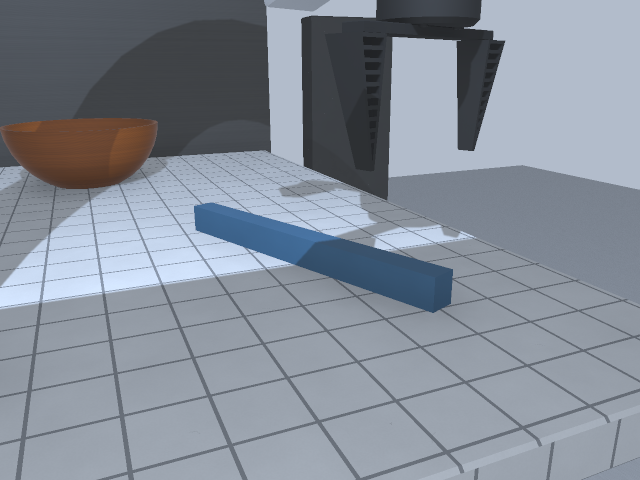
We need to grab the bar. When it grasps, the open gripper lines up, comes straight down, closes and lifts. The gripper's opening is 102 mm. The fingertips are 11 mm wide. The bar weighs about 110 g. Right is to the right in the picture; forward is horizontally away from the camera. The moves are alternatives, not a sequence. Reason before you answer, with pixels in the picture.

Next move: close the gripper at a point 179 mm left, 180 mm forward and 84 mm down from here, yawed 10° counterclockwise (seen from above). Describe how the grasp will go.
Open fingertips: [157, 229] and [236, 206]
Their height above the table: 8 mm
Way in: clear.
Between the pads: nothing. They close 4 mm to the side of it.
Answer: The fingers miss it, and close on air.

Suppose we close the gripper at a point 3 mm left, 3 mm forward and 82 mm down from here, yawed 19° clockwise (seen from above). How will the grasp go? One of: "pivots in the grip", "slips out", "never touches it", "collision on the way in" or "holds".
Open fingertips: [341, 295] and [469, 269]
Their height above the table: 9 mm
Way in: clear.
The fingers overlap it by 14 mm from their tips.
Width at the pads: 25 mm
Once gripped, the pads press on it about 15° from head-on.
Weight: about 110 g
Center of mass: [298, 245], 103 mm horizontally from the middle of where it's gripped
That's more twist than the pads can resist.
Answer: pivots in the grip

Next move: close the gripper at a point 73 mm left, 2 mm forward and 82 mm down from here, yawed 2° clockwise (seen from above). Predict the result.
Open fingertips: [240, 305] and [356, 265]
Their height above the table: 9 mm
Way in: a finger hits the bar at [362, 248].
Answer: A finger hits the bar on the way in.

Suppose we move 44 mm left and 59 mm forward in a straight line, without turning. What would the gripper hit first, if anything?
Path of the gripper's tip: [420, 159] to [345, 146]
Height above the table: 92 mm to 92 mm
Nothing is in the way.
Answer: Nothing

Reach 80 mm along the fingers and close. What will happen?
Open fingertips: [364, 302] and [456, 261]
Their height above the table: 12 mm
Way in: clear.
The fingers overlap it by 12 mm from their tips.
Width at the pads: 19 mm
Once gripped, the pads press on it head-on.
Weight: about 110 g
Center of mass: [298, 245], 109 mm horizontally from the middle of where it's gripped
The pads can hold that.
Answer: It's held firmly, and lifts cleanly.

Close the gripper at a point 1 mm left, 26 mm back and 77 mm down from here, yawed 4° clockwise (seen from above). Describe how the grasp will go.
Open fingertips: [360, 314] and [468, 271]
Their height above the table: 15 mm
Way in: clear.
The fingers overlap it by 9 mm from their tips.
Width at the pads: 19 mm
Once gripped, the pads press on it head-on.
Weight: about 110 g
Center of mass: [298, 245], 129 mm horizontally from the middle of where it's gripped
The pads can hold that.
Answer: It's held firmly, and lifts cleanly.
